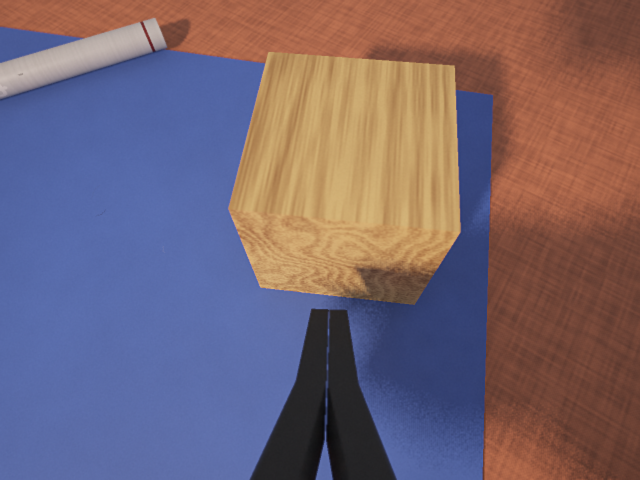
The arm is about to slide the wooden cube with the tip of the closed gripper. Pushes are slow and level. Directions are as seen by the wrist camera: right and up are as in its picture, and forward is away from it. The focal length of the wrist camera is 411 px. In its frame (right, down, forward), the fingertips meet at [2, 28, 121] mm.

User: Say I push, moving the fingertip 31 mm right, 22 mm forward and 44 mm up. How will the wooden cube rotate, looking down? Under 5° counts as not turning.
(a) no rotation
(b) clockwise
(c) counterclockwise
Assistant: c
